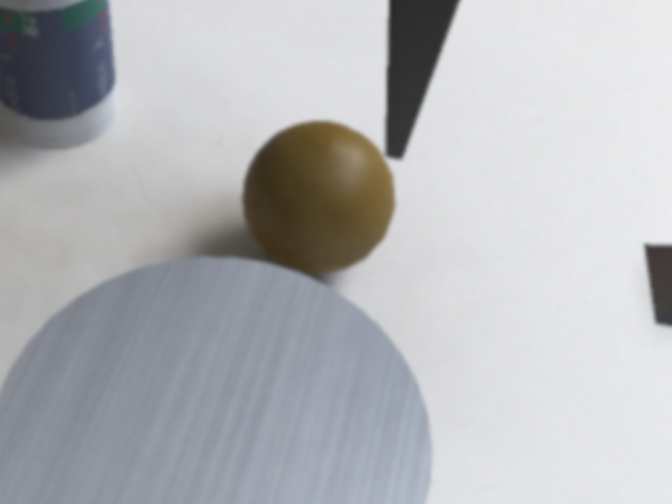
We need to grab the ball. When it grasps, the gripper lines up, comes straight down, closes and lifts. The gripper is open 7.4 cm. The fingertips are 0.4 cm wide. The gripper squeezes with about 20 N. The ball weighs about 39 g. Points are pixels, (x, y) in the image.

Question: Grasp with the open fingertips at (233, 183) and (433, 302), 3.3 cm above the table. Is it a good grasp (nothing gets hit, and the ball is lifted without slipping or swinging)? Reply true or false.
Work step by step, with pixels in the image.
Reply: Way in: clear.
The fingers overlap it by 1.1 cm from their tips.
They only catch its edge, so the first finger pushes it aside.
Answer: false
